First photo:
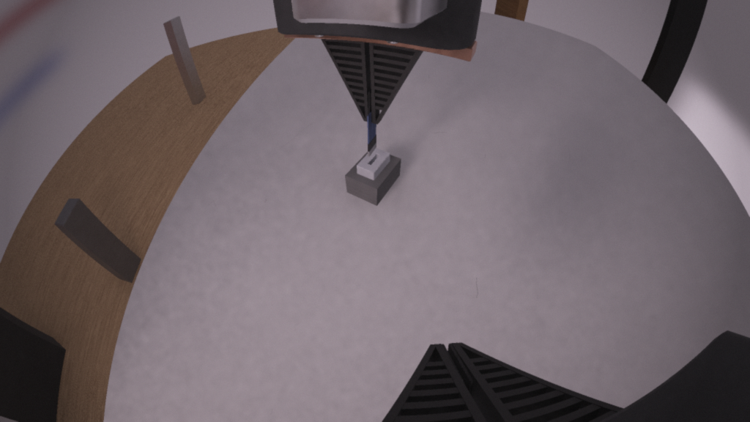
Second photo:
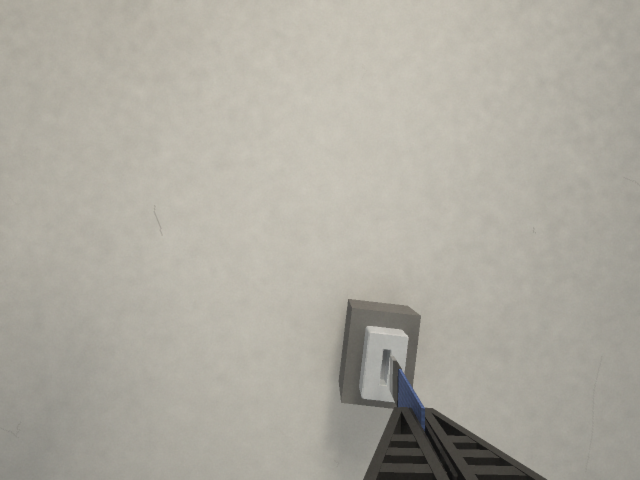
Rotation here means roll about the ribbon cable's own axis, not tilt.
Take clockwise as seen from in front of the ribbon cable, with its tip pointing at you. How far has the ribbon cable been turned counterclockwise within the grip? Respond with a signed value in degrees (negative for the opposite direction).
0
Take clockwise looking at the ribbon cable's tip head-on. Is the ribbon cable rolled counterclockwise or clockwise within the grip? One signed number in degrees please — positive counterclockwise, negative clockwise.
0
